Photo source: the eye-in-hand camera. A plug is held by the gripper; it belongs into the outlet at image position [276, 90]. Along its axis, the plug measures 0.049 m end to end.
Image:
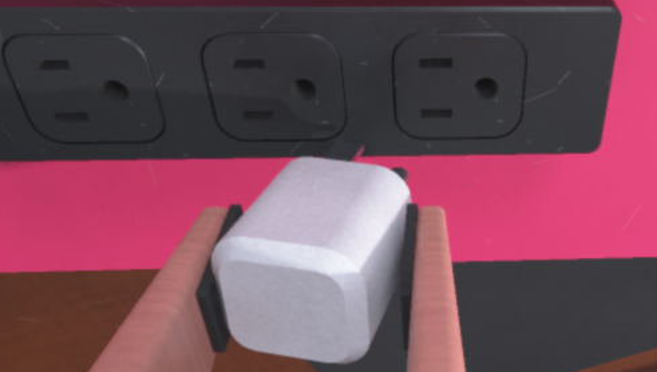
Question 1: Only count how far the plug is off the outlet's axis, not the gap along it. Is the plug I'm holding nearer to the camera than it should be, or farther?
It's farther than it should be.
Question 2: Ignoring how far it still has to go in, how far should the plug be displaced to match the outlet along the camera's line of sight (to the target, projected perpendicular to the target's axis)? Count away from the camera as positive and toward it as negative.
-10.4 mm
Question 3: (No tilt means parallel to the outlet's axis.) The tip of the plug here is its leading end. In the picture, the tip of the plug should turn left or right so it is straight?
left
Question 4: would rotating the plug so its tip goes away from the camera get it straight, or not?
no
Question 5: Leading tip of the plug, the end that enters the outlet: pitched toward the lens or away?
Away
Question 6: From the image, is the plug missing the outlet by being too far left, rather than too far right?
No
